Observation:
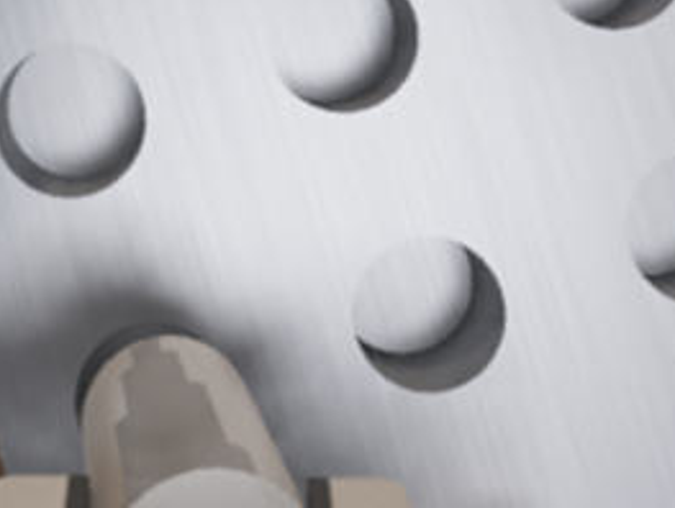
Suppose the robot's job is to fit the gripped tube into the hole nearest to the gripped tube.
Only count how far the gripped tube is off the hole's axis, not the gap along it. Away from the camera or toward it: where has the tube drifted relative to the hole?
Toward it

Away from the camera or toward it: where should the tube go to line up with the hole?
Away from it

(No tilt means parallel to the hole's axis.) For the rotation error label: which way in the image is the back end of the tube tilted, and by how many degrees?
Right, 4°

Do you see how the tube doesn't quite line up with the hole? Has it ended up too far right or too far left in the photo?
It's ended up too far right.

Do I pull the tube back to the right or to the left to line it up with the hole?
left
